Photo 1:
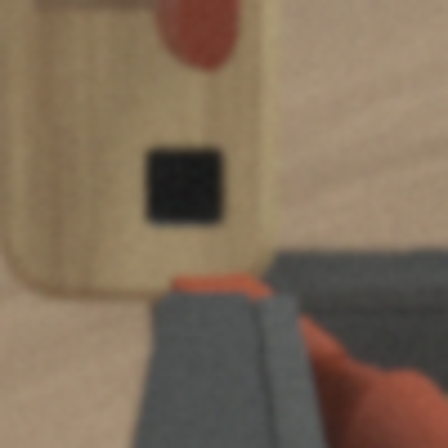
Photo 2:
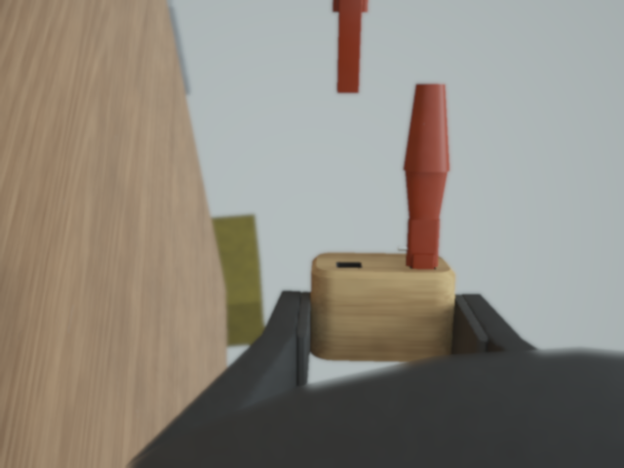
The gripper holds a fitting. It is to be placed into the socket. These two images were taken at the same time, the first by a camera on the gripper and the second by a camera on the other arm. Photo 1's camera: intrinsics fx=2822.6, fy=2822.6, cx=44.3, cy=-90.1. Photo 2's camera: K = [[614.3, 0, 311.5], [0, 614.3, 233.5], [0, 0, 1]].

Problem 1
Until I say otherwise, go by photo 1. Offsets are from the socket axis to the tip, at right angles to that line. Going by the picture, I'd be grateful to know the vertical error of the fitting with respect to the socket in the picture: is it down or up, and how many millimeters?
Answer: Down, 1.1 mm
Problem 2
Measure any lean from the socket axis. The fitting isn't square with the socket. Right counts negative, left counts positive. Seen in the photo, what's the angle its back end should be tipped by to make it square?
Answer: 11°
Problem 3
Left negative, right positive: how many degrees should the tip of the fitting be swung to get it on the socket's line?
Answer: 11°
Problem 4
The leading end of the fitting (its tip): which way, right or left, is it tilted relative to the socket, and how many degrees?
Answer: Left, 11°
